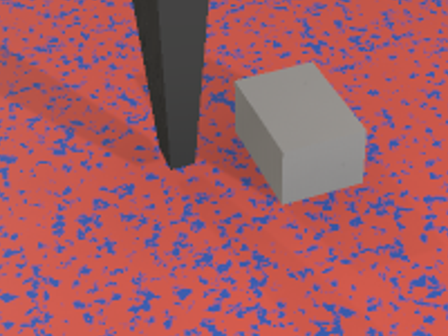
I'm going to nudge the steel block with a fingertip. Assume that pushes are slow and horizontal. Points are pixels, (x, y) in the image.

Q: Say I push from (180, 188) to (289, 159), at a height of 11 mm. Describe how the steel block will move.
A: It slides, and turns counterclockwise by about 15° (seen from above).
